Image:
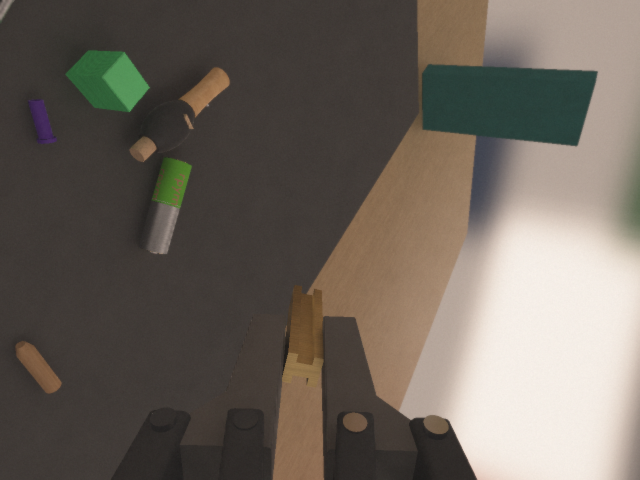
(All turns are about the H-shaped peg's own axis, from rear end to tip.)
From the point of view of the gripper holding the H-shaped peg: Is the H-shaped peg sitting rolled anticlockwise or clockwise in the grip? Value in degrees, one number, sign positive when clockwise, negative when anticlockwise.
10.7

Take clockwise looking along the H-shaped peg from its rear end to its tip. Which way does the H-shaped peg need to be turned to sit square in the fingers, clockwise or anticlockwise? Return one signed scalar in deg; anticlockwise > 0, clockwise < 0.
10.7

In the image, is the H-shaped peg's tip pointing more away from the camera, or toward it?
away
